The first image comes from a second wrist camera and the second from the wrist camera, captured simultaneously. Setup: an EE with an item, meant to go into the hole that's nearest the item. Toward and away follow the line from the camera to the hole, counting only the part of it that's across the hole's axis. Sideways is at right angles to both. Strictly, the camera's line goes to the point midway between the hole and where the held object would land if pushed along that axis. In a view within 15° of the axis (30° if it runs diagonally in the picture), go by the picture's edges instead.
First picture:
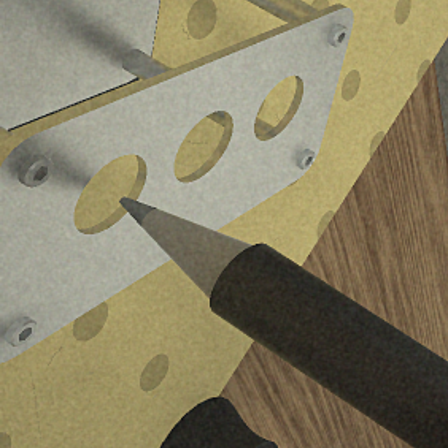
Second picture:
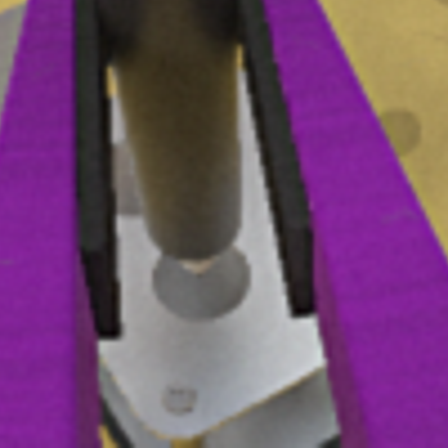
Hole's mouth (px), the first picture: (111, 194)
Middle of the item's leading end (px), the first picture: (122, 200)
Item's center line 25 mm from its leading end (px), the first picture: (255, 287)
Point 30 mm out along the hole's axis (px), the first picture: (283, 296)
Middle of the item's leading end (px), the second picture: (199, 273)
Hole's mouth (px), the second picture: (201, 277)
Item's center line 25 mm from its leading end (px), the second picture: (192, 211)
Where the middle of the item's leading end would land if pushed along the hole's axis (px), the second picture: (200, 278)
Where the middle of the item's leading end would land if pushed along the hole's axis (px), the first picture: (111, 193)
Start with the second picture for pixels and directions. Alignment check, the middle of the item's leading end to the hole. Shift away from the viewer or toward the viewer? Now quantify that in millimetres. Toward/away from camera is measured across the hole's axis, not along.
Away, 0.2 mm
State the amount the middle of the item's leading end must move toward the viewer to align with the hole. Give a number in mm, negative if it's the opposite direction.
-0.2
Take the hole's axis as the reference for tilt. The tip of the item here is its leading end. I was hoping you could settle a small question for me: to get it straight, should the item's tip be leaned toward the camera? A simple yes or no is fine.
Yes
